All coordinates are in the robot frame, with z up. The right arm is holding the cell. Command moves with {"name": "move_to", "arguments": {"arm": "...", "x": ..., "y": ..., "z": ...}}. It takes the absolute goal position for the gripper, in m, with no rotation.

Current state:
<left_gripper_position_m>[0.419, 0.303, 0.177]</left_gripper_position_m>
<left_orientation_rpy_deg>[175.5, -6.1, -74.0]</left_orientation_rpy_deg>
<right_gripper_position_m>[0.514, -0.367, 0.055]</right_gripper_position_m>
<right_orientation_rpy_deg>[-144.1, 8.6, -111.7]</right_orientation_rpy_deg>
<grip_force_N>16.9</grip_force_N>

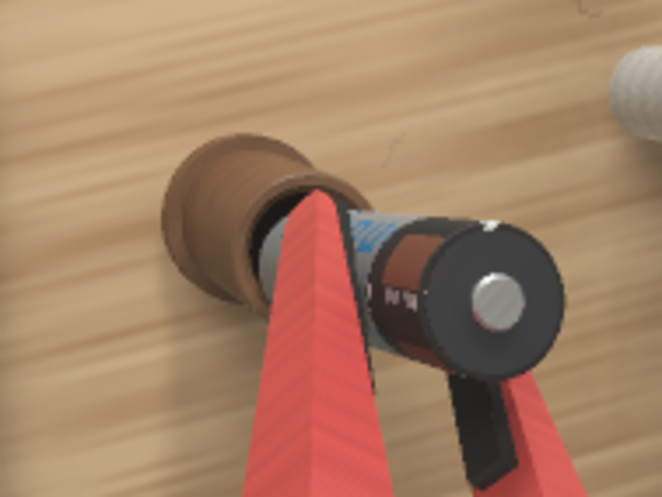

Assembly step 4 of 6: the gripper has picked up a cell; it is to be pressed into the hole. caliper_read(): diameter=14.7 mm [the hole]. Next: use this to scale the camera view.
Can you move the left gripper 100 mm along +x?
{"name": "move_to", "arguments": {"arm": "left", "x": 0.519, "y": 0.303, "z": 0.177}}
